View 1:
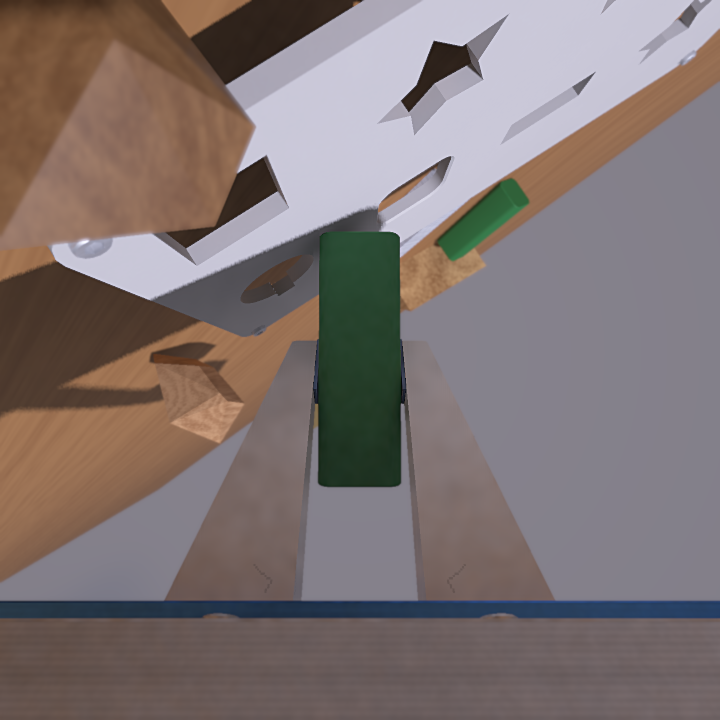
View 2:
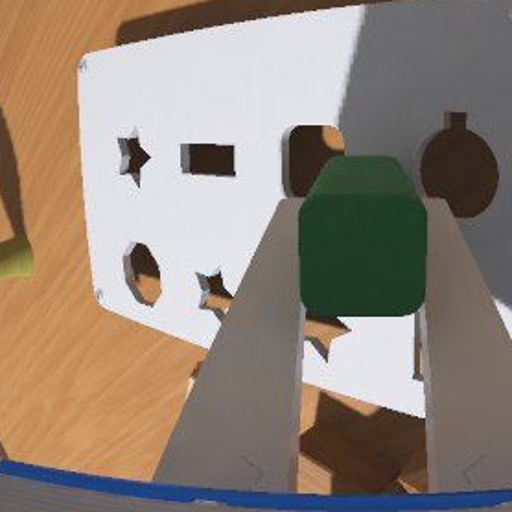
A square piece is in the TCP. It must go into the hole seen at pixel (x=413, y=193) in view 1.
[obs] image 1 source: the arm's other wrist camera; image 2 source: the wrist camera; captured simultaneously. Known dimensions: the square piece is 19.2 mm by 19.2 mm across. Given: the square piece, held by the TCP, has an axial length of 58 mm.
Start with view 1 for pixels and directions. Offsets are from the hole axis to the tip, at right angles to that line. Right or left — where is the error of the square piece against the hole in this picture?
Left
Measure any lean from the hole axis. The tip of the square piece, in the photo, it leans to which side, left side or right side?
right
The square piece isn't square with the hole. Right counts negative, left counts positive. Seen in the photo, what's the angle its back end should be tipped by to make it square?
-32°
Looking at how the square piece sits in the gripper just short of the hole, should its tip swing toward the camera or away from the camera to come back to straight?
Its tip should swing 9° toward the camera.
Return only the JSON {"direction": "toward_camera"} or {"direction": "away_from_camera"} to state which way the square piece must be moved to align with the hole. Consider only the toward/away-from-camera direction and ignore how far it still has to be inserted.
{"direction": "away_from_camera"}
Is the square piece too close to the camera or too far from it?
Too close
